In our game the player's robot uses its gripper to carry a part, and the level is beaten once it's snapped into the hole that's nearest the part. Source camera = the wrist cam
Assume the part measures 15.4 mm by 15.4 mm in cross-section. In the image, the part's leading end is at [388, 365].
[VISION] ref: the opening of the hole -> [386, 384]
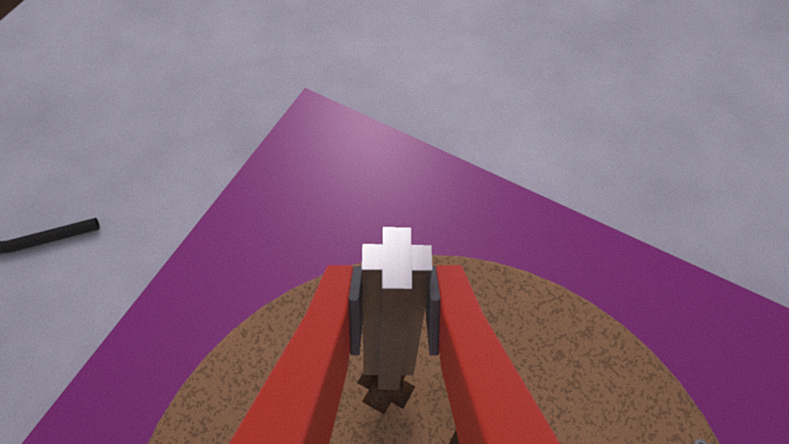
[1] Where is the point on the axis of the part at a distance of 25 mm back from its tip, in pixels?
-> [391, 333]
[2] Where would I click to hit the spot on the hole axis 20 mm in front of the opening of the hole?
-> [385, 367]
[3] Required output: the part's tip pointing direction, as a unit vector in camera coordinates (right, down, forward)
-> [-0.04, 0.54, 0.84]
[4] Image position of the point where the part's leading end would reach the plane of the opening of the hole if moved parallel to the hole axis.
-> [389, 379]
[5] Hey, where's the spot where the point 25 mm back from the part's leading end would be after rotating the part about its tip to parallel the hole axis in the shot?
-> [387, 339]
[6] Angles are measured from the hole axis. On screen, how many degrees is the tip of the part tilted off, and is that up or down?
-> 4°, down
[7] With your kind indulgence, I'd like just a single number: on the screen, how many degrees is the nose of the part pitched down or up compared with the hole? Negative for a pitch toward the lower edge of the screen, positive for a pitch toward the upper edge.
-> -4°
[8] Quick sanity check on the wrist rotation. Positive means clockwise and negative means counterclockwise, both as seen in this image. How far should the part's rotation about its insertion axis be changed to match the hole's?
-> 29°
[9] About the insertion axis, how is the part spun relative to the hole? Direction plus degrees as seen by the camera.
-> CCW 29°
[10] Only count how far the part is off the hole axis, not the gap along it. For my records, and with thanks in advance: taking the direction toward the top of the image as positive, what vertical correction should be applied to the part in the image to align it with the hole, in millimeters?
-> -1.8 mm
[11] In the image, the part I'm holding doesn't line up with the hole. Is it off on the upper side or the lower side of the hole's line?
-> upper
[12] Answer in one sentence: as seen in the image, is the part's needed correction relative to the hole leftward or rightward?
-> Its needed correction is leftward.
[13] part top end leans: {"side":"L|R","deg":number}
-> {"side":"R","deg":2}
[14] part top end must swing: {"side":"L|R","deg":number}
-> {"side":"L","deg":2}
